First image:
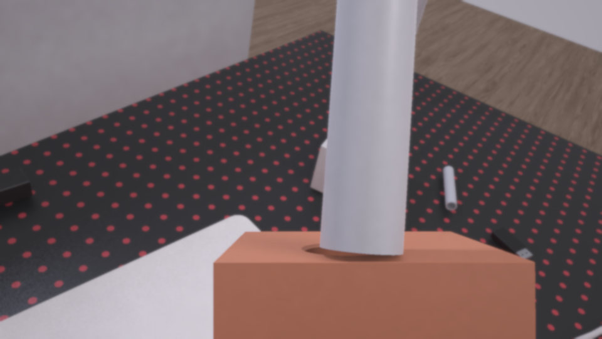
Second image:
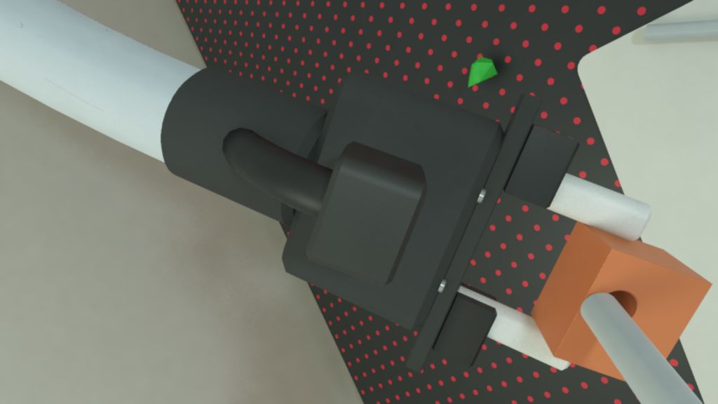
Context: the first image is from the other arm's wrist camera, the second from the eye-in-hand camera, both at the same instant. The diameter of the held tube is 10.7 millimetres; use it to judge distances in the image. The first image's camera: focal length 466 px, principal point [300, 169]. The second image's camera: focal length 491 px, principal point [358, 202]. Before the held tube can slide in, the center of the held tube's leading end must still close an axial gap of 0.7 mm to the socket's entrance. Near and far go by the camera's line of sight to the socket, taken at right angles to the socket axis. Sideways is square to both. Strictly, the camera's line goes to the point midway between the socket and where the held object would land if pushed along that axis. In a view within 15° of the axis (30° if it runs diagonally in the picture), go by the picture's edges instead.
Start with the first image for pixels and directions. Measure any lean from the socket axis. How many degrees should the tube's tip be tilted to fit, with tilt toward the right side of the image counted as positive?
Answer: 4°
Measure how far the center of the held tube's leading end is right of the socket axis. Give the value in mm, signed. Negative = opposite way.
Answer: +2
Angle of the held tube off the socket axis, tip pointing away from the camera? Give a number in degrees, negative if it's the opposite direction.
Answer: -4
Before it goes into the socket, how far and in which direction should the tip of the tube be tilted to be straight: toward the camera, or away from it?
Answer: 4° away from the camera
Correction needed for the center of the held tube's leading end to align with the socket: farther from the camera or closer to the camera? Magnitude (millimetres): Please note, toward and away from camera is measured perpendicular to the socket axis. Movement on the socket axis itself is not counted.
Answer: 5 mm farther
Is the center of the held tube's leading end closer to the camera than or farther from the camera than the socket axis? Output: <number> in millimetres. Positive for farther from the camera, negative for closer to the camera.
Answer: -5
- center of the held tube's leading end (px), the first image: [360, 249]
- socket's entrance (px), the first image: [343, 248]
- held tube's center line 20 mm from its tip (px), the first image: [370, 97]
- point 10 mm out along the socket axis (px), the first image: [343, 177]
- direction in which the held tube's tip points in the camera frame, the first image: [-0.08, 0.99, -0.09]
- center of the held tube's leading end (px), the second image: [599, 308]
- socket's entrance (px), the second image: [618, 308]
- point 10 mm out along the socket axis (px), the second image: [634, 325]
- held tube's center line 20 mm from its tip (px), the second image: [632, 352]
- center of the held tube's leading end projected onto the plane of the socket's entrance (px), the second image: [598, 307]
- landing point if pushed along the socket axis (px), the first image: [360, 255]
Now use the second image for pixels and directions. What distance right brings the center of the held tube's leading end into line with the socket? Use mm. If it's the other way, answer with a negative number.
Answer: +4
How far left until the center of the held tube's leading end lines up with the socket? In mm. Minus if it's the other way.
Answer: -4
